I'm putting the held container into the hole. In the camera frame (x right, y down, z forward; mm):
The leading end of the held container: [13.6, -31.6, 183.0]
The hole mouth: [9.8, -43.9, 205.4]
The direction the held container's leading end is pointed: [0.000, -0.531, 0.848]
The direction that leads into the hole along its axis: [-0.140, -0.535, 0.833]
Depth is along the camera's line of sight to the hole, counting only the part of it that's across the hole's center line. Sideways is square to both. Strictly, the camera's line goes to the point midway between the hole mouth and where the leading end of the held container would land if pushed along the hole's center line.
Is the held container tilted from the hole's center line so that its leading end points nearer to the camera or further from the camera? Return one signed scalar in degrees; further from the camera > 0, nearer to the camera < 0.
4
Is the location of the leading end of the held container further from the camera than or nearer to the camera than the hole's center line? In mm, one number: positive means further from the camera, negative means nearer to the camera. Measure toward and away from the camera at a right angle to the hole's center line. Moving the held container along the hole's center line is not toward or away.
-1.5
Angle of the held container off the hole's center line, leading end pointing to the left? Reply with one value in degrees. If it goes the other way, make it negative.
-7
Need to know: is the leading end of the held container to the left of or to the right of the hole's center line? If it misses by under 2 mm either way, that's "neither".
neither
